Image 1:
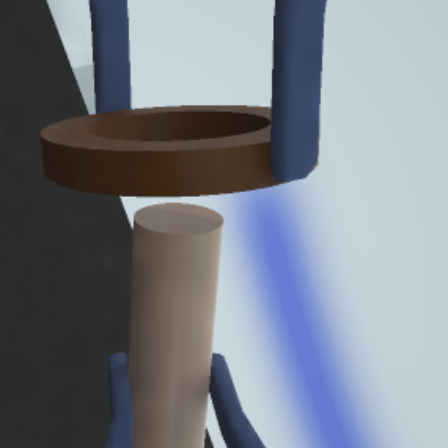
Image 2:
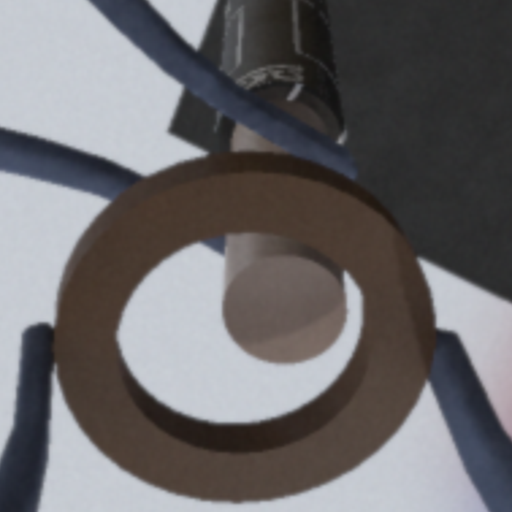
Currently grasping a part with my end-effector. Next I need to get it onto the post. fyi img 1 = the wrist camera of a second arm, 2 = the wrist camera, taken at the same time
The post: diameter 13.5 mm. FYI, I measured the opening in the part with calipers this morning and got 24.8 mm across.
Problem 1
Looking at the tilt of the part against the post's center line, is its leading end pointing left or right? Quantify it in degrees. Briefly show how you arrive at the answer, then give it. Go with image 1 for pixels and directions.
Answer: Leading end at x=177, y=164
10 mm back along its center line: x=176, y=90
If it were straight, that would be at x=181, y=91
The difference has a component of 5.4 px left
At about 7.59 px/mm, that's 5.4 / 7.59 = 0.7 mm
Its rear end leans asin(0.7 / 10) = 4° that way, so its leading end points right
Answer: right, 4 deg

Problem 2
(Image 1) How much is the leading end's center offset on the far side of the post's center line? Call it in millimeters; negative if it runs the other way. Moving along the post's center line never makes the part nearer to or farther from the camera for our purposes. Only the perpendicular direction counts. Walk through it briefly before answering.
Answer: Image 1: leading end at x=177, y=164, post at x=178, y=218
Image 2: leading end at x=239, y=319, post at x=284, y=311
Let g be the gap along the axis, d the offset away from image 1's camera, and s the offset to the right in image 1
s ≈ -0.5 mm
In image 1 it looks 7.3 mm out along the axis: 0.94 g + 0.35 d = 7.3
In image 2 it looks -4.5 mm across the axis (right is positive): 0.74 d - 0.67 s = -4.5
Solving: g = 10.2 mm, d = -6.5 mm
Answer: -6.5

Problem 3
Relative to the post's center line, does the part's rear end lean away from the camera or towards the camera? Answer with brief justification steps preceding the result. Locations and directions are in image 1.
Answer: If it were straight, the part would be seen about 73° from end-on
It's seen about 78° from end-on
Its rear end leans 78 - 73 = 5° away from the camera, so its leading end points towards the camera
Answer: away
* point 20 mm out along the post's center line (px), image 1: x=186, y=83
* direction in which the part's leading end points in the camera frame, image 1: [0.06, 0.94, 0.35]
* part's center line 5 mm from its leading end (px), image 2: x=243, y=345
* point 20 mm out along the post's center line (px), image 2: x=286, y=414
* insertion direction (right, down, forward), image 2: [0.11, -0.43, 0.90]
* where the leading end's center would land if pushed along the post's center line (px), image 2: x=240, y=272
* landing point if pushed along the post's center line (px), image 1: x=173, y=234
